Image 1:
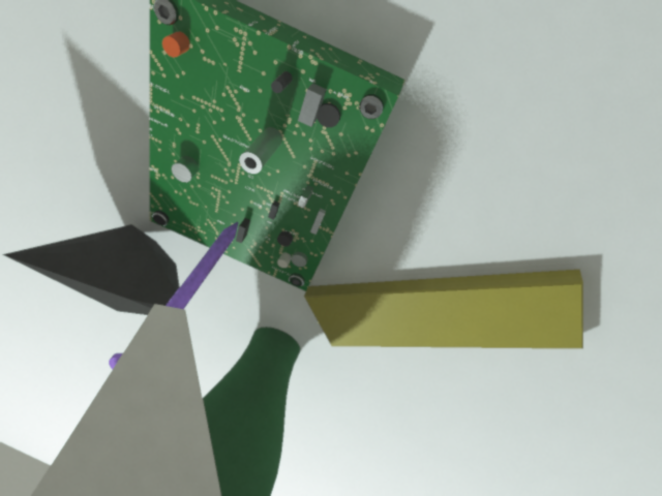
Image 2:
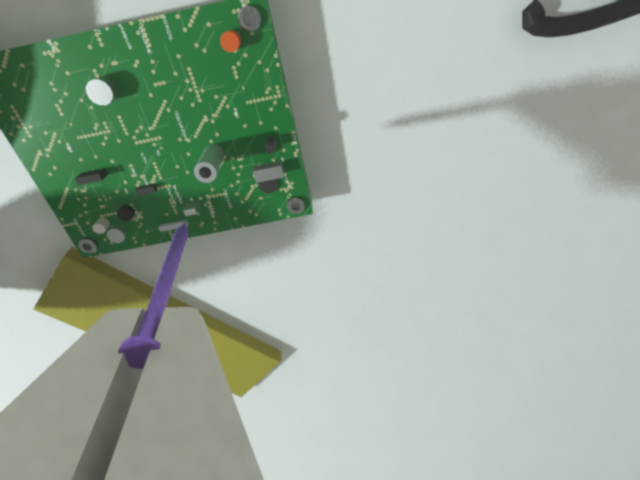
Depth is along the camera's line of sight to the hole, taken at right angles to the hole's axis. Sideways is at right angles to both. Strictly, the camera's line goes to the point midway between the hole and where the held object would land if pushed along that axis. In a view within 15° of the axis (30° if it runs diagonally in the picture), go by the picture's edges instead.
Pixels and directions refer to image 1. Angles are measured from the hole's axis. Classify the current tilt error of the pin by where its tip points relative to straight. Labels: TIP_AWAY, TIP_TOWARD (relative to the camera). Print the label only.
TIP_AWAY
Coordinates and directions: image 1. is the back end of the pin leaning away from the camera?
no
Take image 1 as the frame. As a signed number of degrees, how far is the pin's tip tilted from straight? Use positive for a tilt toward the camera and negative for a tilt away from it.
-3°
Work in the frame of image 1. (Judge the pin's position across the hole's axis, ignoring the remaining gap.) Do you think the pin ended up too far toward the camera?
No
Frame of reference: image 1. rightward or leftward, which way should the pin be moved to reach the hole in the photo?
leftward
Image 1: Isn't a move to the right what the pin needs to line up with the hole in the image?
No
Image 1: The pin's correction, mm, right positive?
-7 mm
